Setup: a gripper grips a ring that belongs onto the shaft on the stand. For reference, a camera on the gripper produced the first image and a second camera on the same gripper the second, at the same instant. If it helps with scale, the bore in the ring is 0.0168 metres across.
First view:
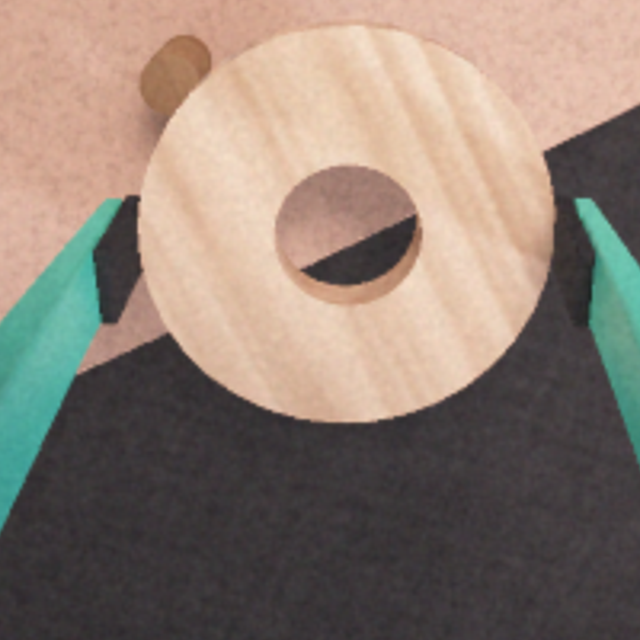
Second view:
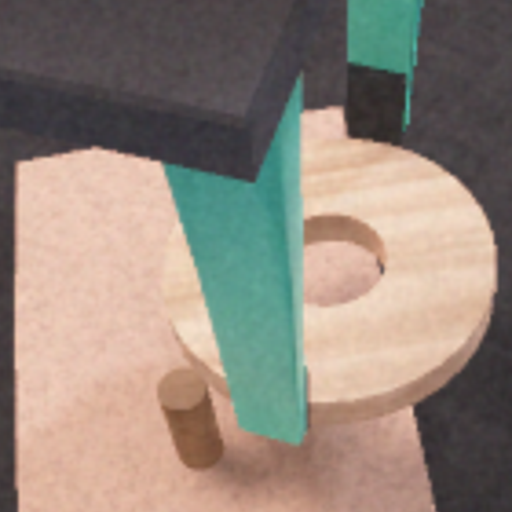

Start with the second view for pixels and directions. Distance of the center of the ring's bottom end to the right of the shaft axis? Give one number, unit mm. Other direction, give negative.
24
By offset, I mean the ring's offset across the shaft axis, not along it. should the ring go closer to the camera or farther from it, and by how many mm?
closer to the camera, 11 mm
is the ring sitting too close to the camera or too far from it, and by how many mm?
too far from the camera, 11 mm
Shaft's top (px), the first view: (169, 84)
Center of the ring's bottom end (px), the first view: (346, 220)
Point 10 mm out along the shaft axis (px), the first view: (158, 100)
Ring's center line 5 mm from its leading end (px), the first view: (347, 233)
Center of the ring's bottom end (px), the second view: (330, 285)
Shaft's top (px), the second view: (181, 388)
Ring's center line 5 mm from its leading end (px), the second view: (328, 264)
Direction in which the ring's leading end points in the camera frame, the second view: [0.07, 0.55, 0.83]
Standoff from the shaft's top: 3 mm
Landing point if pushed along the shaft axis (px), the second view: (331, 297)
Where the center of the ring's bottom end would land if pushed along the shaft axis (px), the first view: (344, 212)
